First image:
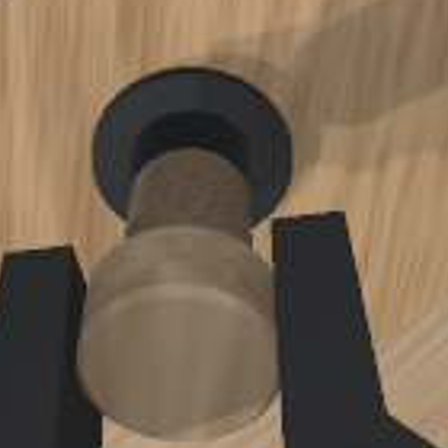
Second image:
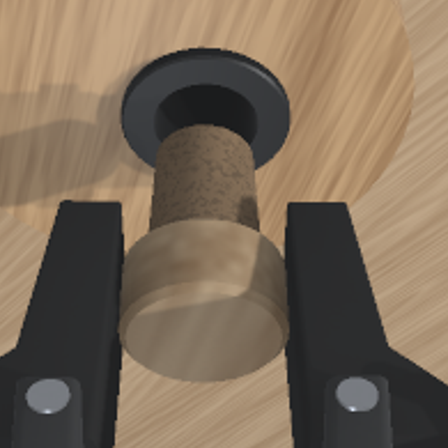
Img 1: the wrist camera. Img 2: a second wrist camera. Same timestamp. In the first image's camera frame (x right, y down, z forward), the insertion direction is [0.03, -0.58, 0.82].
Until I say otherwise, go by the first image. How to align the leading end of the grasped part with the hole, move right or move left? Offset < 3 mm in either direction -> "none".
none
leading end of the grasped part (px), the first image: (190, 198)
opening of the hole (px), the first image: (191, 164)
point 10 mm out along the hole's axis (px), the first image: (188, 206)
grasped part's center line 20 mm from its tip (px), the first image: (185, 291)
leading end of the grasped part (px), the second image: (204, 161)
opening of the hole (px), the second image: (206, 124)
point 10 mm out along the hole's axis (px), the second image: (205, 168)
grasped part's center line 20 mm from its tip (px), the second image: (204, 258)
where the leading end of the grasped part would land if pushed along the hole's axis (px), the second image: (204, 125)
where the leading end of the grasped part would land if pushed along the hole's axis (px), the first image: (192, 163)
